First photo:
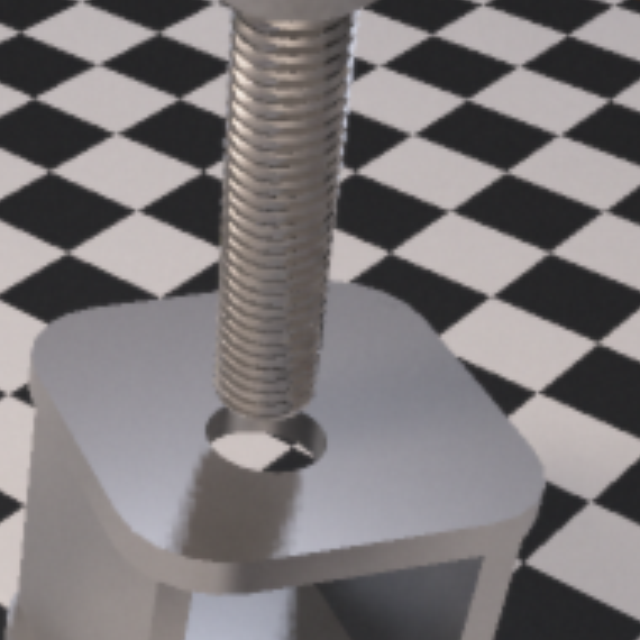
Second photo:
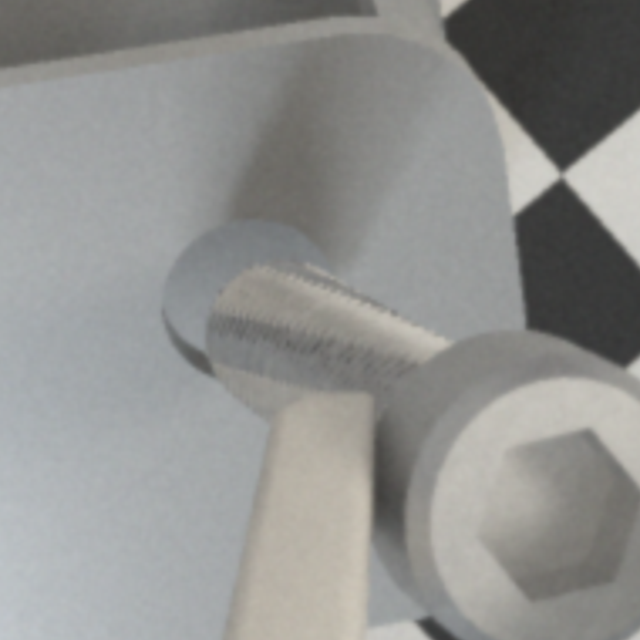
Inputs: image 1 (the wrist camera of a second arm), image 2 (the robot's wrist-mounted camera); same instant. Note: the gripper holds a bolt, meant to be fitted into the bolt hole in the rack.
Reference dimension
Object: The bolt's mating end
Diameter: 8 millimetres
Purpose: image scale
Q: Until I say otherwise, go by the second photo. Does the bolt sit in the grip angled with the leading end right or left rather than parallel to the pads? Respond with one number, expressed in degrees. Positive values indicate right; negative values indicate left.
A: -17

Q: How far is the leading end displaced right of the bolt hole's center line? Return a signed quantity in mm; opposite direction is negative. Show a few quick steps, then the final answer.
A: Leading end at (275, 332), bolt hole at (249, 301)
Gap along the axis ≈ 5.1 mm
Pushed straight in, it lands at (267, 294)
Its miss has a component of 19.3 px right
Scale that way ≈ 18.61 px/mm
Offset = 19.3 / 18.61 = 1.0 mm
So: 1.0

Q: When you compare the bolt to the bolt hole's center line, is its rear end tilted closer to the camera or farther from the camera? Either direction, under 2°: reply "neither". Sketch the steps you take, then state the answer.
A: Leading end at (275, 332)
30 mm back along its center line: (435, 434)
If it were straight, that would be at (329, 602)
The difference has a component of 127.2 px closer to the camera
At about 20.61 px/mm, that's 127.2 / 20.61 = 6.2 mm
Its rear end leans asin(6.2 / 30) = 12° that way, so its leading end points farther from the camera
So: Closer

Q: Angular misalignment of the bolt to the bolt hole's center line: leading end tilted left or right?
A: Left

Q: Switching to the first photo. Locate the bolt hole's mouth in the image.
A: (266, 435)

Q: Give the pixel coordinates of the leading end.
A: (264, 384)

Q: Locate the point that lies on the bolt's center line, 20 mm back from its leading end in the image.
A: (279, 195)

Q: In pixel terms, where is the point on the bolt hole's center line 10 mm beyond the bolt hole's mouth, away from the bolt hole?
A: (285, 327)

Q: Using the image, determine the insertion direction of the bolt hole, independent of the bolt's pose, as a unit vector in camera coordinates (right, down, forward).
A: [-0.03, 0.75, 0.66]

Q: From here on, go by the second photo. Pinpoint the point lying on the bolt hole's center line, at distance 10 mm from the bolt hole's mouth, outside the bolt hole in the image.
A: (263, 377)

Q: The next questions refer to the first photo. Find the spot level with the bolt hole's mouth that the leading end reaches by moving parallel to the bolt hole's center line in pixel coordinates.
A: (255, 439)

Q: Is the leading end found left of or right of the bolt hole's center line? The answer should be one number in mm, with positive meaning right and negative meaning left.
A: -0.8

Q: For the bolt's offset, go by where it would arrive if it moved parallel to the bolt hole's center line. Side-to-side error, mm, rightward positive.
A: -0.8 mm

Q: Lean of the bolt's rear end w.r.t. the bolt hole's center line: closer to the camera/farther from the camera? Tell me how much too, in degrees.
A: 16° closer

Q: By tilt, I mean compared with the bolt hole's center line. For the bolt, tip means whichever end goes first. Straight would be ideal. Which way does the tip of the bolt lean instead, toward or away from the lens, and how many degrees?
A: Away from the lens, 16°
